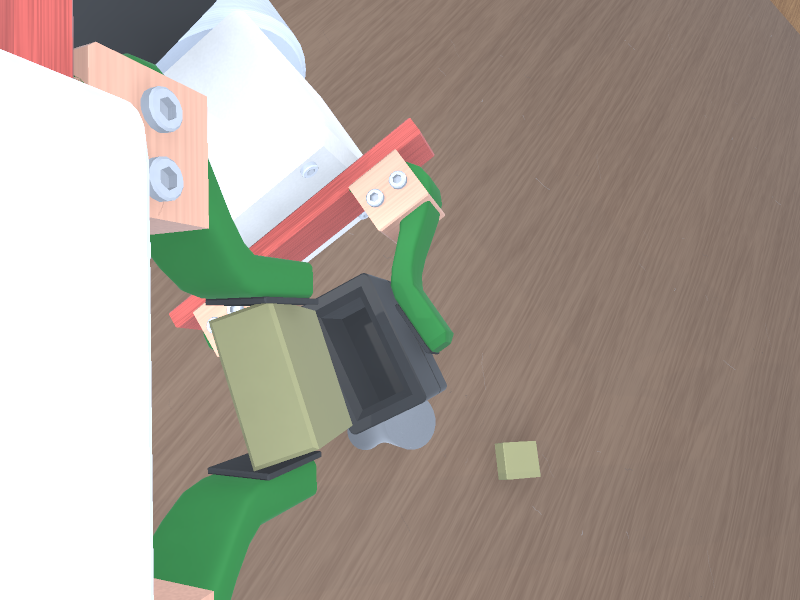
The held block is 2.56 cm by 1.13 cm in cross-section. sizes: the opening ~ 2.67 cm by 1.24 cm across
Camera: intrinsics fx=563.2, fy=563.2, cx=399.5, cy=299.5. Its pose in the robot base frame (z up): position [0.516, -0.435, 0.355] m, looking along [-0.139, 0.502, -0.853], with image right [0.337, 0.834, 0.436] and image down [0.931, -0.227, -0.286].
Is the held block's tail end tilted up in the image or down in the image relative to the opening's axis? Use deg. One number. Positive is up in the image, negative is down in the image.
0.5
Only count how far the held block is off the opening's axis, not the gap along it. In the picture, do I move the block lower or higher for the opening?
Move it higher in the picture.
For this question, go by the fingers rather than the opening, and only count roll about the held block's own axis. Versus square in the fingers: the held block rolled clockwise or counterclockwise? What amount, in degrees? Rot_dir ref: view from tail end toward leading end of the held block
counterclockwise, 18.0°
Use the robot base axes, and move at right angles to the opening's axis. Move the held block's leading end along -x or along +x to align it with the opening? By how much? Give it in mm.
-x, 2.7 mm
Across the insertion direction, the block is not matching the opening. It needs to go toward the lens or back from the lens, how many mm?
Toward the lens, 3.1 mm.
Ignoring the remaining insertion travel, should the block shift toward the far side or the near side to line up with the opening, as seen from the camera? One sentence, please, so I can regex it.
It should shift toward the near side.
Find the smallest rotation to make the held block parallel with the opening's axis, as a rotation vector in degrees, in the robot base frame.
[9, -1, -1]
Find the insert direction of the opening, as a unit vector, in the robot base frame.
[0.00, 0.68, -0.73]
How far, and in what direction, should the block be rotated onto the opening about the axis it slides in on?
7.0 degrees counterclockwise
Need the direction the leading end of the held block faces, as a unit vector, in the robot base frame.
[-0.02, 0.56, -0.83]
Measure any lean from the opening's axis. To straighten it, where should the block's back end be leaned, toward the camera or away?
It should be leaned away from the camera.
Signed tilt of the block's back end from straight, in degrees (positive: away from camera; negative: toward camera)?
-9.1°
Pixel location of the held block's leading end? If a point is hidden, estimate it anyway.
(309, 375)
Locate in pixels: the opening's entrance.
(359, 353)
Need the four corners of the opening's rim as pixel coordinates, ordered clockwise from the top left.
(317, 317), (357, 296), (402, 390), (360, 411)
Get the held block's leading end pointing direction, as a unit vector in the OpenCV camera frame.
[0.10, 0.09, 0.99]
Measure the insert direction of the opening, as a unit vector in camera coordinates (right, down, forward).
[0.25, 0.05, 0.97]
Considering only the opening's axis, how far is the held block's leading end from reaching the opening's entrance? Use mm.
25.4 mm
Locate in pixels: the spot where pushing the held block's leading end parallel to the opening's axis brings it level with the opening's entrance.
(349, 368)
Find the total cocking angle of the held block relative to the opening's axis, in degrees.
9.1°
